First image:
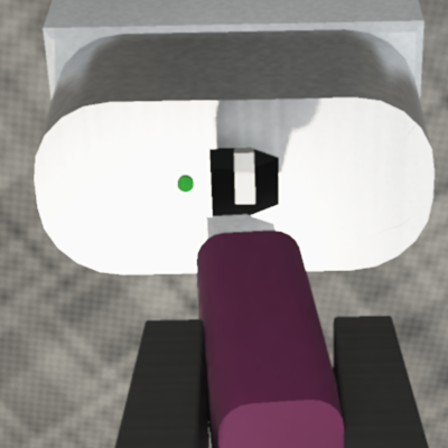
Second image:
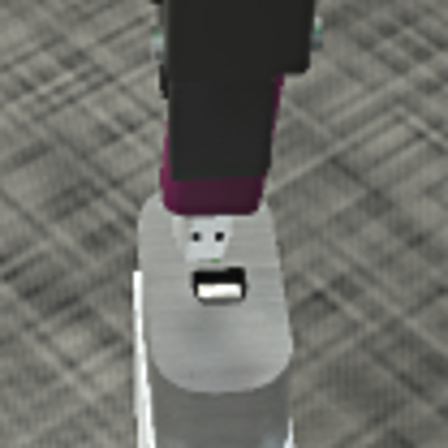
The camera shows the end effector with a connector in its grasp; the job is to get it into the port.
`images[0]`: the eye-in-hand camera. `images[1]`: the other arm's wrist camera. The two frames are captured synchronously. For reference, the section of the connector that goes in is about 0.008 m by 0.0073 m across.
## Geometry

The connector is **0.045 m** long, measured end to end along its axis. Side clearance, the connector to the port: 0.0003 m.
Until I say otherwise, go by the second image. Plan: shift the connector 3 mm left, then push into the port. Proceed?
No. That move goes the wrong way. Swing the connector's tail end 6° left and 4° away from the camera, pivoting on its leading end. Move the connector 3 mm right. Then push it straight in.
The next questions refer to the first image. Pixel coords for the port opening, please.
[244, 182]
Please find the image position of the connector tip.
[241, 247]
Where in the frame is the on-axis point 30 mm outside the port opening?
[243, 324]
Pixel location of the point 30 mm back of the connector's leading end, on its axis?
[265, 383]
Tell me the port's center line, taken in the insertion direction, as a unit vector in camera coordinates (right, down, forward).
[-0.01, -0.59, 0.81]
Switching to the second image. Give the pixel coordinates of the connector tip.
[201, 242]
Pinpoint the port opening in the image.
[219, 286]
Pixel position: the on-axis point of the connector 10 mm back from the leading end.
[208, 200]
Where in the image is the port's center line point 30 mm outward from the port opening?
[221, 149]
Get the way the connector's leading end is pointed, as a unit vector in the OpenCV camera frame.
[-0.15, 0.68, 0.72]
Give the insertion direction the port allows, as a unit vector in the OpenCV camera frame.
[-0.05, 0.73, 0.68]
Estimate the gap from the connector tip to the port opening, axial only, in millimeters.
10 mm
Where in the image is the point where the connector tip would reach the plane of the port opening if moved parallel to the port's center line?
[201, 286]
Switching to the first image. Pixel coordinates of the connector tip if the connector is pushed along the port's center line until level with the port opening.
[241, 204]
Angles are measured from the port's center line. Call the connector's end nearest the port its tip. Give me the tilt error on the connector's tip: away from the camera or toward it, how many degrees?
Away from the camera, 5°
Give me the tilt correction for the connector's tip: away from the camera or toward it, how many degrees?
Toward the camera, 5°
